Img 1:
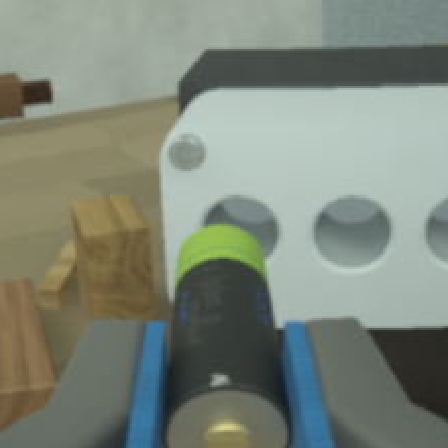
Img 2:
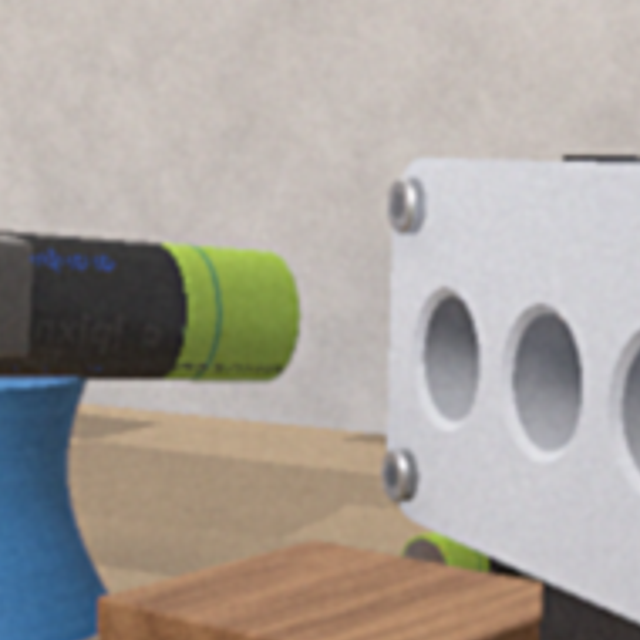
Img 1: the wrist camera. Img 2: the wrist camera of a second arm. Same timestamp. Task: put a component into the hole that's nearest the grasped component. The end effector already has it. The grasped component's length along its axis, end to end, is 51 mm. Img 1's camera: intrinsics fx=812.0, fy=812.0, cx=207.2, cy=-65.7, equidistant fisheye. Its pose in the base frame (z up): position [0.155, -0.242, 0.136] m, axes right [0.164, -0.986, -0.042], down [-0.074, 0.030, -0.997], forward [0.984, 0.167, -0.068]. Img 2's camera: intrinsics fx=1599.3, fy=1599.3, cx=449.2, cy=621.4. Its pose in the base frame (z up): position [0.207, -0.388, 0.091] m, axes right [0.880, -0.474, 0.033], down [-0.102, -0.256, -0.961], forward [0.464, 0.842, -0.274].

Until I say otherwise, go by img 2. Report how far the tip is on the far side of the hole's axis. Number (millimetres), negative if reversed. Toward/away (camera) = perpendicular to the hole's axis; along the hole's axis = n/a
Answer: -0.6
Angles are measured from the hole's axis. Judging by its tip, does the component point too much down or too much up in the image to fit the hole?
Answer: down
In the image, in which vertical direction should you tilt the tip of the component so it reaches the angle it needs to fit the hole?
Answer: Up
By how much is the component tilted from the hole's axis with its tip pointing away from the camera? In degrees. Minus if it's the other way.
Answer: 10
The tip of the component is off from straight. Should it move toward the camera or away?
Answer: toward
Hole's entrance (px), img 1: [239, 235]
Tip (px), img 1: [220, 263]
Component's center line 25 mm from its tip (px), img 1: [223, 334]
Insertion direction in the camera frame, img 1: [0.16, -0.07, 0.98]
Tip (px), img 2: [267, 317]
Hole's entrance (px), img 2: [445, 359]
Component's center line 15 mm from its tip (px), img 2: [145, 311]
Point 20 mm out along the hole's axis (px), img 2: [287, 364]
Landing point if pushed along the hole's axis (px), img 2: [446, 314]
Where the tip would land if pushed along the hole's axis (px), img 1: [238, 210]
